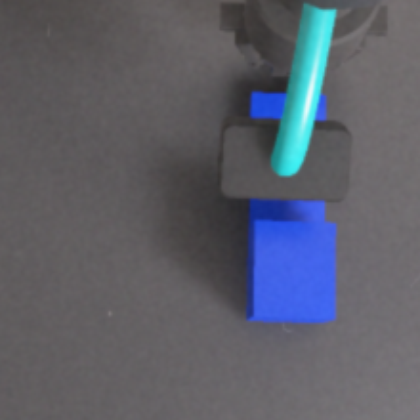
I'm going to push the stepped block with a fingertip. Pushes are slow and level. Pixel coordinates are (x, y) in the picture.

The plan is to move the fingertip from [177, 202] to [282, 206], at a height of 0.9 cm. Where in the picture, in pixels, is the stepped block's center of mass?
[288, 241]

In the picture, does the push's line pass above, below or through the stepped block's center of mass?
Above it

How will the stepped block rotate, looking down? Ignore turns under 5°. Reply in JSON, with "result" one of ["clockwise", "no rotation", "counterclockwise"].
{"result": "clockwise"}
